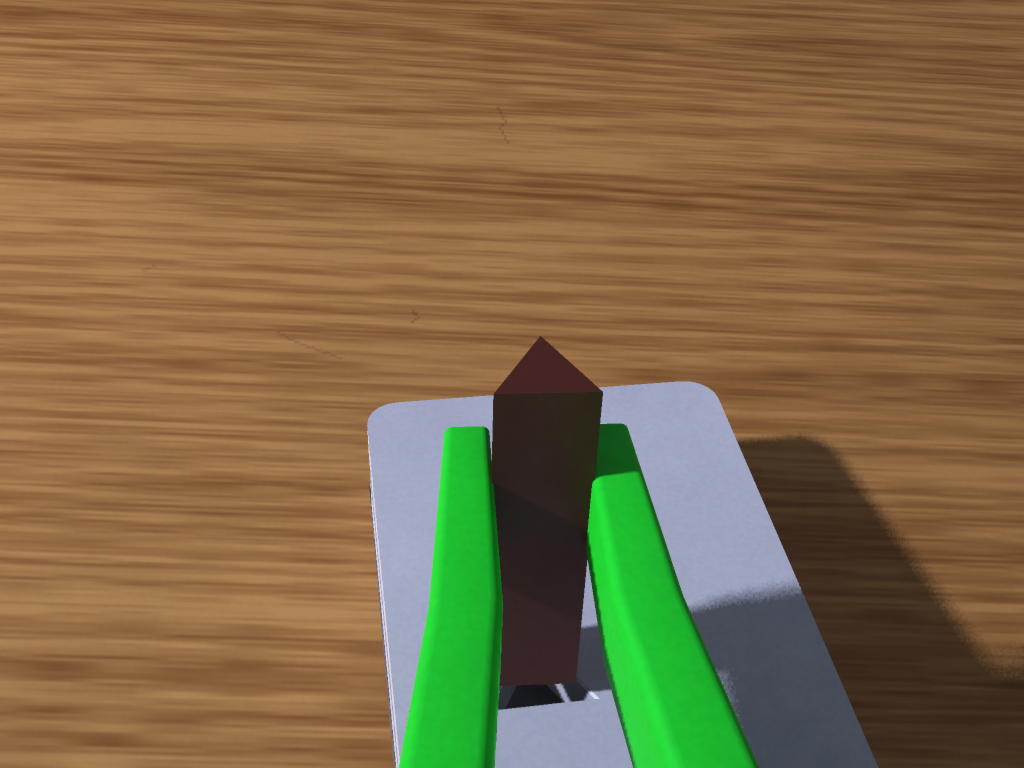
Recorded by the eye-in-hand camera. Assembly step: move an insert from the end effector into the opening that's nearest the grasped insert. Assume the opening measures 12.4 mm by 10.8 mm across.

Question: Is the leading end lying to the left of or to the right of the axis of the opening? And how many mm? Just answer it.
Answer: 1 mm left
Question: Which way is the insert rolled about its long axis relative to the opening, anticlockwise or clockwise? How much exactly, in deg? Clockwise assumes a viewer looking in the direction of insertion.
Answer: 5 degrees clockwise
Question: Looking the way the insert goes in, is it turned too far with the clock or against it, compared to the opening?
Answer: With it
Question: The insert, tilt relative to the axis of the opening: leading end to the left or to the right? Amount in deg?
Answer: 0 degrees
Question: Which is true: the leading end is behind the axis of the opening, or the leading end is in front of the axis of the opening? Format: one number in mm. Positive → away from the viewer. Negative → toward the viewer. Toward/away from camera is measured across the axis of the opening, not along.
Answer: 0
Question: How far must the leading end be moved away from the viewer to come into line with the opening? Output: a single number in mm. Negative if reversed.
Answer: 0
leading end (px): (529, 664)
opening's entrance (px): (538, 678)
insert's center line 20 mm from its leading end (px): (535, 546)
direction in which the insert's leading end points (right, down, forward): [-0.03, 0.78, 0.63]
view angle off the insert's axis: 39 degrees
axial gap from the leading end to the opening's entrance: 2 mm
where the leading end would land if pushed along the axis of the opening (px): (528, 676)
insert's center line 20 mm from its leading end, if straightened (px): (536, 546)
